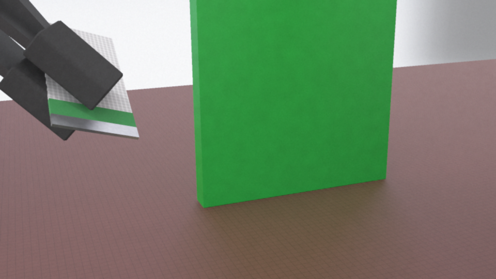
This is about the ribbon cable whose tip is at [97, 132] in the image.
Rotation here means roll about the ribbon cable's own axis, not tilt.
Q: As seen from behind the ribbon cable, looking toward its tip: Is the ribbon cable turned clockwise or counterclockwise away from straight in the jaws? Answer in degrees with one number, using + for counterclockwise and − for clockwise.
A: -16
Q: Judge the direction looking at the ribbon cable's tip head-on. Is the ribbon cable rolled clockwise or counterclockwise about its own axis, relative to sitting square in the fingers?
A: Counterclockwise
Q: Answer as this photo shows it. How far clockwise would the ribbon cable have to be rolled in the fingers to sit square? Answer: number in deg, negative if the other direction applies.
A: 16
